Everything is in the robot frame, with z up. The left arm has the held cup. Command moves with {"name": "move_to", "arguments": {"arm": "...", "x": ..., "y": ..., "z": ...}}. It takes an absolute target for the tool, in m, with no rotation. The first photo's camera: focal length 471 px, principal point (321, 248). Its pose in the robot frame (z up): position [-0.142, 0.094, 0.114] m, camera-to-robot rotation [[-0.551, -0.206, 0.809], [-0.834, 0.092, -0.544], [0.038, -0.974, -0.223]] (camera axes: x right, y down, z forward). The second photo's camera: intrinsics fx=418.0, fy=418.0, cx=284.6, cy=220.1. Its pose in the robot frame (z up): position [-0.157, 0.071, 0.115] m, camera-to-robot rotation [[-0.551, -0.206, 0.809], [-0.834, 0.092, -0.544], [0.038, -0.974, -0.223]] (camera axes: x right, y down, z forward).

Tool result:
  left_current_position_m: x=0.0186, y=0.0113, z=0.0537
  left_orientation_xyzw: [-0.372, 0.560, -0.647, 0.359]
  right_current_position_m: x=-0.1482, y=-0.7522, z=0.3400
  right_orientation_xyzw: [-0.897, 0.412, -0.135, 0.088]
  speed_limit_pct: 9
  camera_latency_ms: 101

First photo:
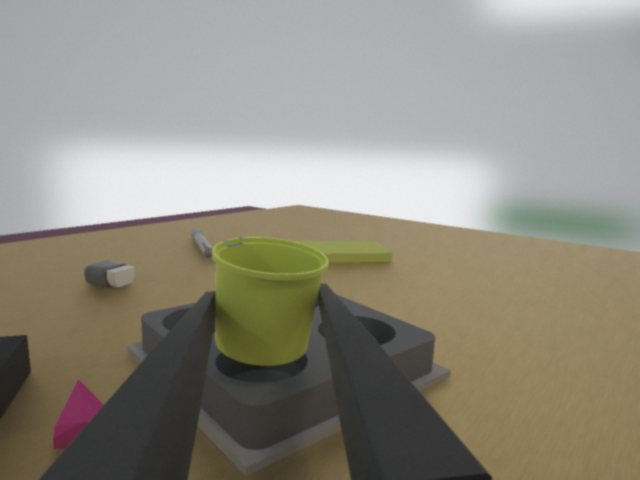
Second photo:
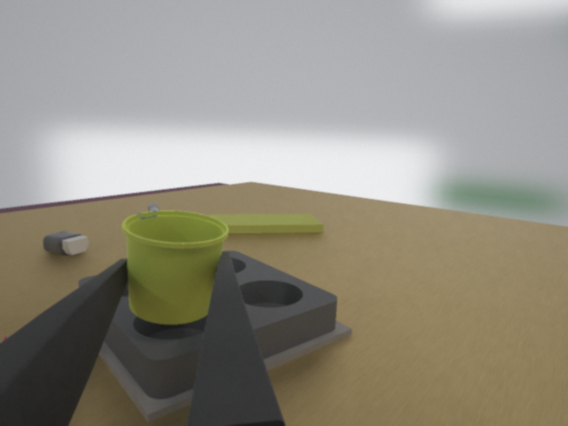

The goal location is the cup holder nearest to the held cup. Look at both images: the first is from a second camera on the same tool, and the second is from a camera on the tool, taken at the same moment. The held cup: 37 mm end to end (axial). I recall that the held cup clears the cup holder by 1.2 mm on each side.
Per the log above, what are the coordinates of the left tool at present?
x=0.0186, y=0.0113, z=0.0537
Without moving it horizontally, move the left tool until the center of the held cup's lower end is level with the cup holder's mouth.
{"name": "move_to", "arguments": {"arm": "left", "x": 0.0186, "y": 0.0113, "z": 0.0408}}
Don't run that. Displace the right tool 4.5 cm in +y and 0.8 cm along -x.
{"name": "move_to", "arguments": {"arm": "right", "x": -0.1562, "y": -0.7072, "z": 0.3400}}
